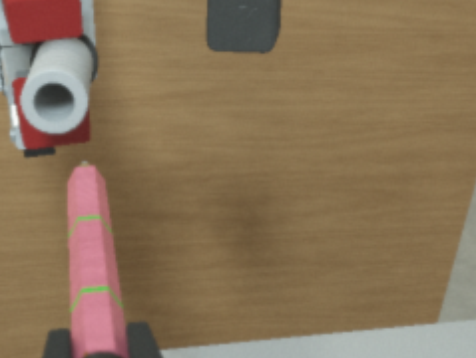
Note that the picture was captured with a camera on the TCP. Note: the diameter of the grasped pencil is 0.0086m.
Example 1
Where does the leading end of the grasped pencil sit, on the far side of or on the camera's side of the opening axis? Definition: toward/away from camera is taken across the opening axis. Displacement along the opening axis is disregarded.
Far side
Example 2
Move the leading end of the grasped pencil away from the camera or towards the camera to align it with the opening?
Towards
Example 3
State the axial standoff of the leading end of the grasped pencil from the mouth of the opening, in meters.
0.0002
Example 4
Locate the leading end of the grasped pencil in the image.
x=84, y=163
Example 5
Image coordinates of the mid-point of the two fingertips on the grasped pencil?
x=100, y=353
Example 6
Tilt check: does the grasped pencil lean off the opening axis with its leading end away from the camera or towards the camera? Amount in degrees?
1° away
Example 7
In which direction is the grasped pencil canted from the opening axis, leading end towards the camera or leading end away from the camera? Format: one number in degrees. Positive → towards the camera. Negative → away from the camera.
-1
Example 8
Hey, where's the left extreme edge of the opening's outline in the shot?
x=33, y=98
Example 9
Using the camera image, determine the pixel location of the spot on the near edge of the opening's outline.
x=57, y=82
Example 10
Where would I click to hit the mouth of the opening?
x=54, y=102
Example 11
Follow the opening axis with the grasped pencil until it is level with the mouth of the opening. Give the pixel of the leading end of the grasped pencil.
x=84, y=163
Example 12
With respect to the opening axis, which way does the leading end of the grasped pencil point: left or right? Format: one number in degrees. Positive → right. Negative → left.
-4
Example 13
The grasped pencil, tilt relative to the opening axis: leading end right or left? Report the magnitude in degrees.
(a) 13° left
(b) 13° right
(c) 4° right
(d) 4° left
d
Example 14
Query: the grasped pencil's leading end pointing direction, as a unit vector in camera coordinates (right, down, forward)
[-0.05, -0.42, 0.91]
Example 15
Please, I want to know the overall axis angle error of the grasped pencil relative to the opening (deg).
4
